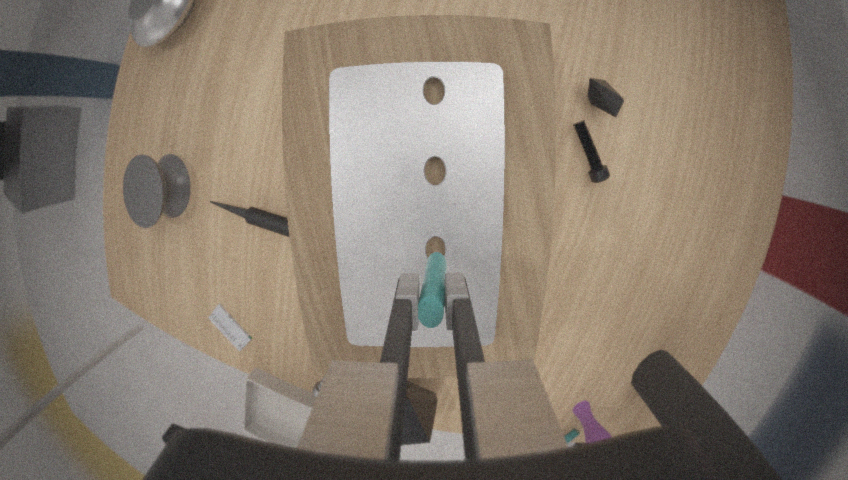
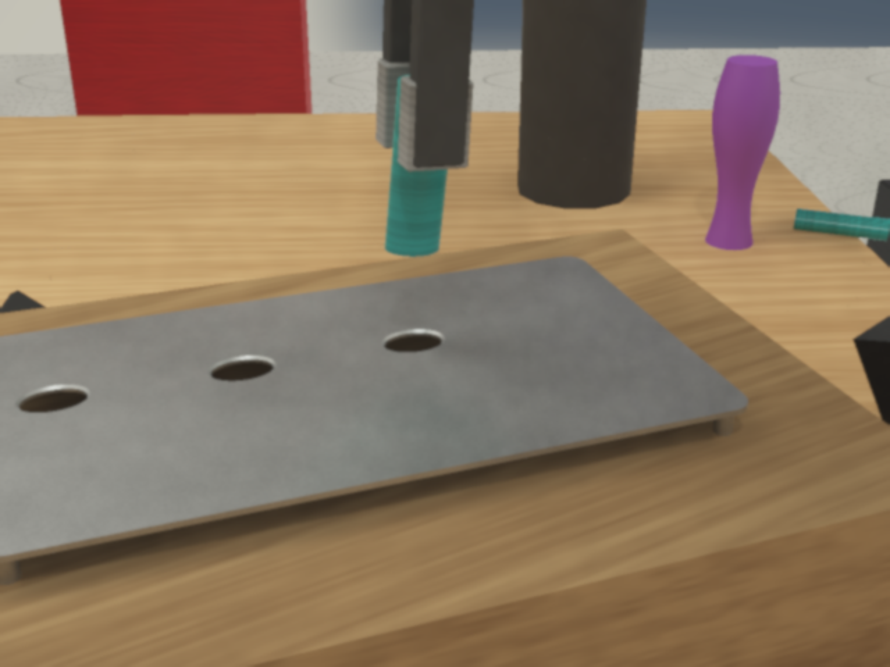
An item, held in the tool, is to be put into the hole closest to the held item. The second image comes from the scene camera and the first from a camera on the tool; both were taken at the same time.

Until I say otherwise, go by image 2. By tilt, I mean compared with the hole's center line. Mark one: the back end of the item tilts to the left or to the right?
right
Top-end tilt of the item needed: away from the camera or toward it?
The top end needs tilting 2.6° away from the camera.
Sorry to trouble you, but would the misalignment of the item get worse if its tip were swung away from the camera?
Yes
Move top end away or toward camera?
away
